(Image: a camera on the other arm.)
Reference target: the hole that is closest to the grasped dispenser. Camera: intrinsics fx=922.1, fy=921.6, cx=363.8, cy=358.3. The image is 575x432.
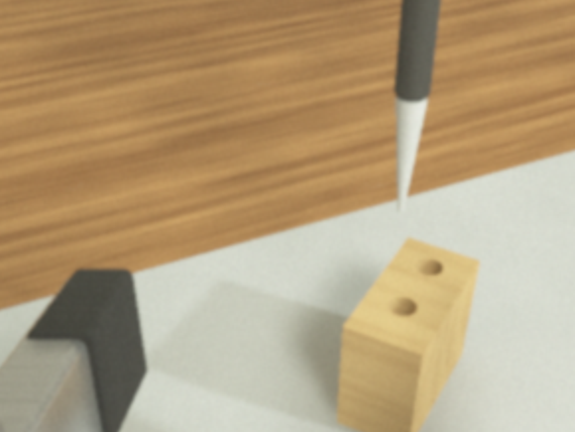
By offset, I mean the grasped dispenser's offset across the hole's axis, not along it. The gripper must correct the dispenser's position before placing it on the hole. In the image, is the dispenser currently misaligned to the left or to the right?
To the left

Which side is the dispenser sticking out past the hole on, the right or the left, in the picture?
left

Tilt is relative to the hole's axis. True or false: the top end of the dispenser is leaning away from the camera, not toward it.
True

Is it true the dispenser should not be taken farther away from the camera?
Yes
